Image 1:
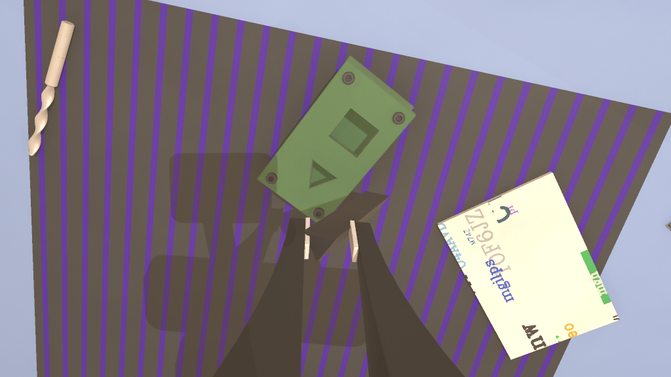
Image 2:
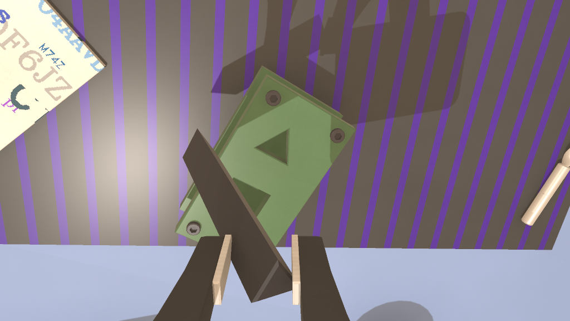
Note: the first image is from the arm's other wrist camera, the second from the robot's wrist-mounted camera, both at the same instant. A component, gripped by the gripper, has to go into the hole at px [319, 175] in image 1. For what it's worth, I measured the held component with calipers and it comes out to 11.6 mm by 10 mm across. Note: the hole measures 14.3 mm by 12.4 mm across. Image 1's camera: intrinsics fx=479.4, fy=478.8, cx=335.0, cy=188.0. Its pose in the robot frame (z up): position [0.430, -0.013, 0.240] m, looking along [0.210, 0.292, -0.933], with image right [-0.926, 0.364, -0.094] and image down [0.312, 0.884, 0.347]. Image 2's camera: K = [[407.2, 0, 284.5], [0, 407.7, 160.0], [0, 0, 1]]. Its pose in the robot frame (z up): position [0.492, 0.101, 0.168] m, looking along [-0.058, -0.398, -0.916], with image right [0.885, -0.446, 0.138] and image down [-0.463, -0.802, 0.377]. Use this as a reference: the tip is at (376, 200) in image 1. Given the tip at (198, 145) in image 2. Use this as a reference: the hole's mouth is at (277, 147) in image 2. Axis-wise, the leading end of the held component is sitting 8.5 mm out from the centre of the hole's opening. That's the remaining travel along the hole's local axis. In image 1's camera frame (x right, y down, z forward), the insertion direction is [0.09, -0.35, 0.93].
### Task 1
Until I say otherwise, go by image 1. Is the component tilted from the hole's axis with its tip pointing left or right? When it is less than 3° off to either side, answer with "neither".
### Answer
Right

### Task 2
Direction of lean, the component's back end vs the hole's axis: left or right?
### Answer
Left

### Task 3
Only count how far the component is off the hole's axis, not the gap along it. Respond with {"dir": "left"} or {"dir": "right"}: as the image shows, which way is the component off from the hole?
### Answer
{"dir": "right"}

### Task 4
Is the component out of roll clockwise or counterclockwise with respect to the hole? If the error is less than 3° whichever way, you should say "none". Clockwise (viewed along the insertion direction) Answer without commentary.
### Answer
Counterclockwise

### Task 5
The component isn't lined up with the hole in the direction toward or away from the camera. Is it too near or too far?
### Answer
Too far

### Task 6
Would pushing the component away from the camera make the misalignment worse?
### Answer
Yes

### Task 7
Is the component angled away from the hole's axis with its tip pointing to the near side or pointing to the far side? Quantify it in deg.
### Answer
5° to the far side

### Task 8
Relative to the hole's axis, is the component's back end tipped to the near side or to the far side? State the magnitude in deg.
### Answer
5° to the near side
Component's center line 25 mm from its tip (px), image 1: (360, 212)
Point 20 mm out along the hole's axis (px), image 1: (313, 190)
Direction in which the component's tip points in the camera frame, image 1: [0.36, -0.19, 0.91]
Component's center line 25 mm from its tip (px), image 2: (218, 181)
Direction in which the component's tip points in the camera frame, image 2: [-0.41, -0.45, 0.79]
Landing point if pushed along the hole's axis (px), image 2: (199, 137)
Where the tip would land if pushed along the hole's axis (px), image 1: (377, 193)

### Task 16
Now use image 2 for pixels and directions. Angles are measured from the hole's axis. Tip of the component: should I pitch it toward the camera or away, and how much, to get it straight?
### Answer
Away, 8°

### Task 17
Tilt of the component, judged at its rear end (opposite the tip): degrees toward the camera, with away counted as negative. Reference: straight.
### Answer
-8°

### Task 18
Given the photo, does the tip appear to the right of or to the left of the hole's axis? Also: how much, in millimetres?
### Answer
28 mm left

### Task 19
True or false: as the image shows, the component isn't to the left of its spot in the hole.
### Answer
False
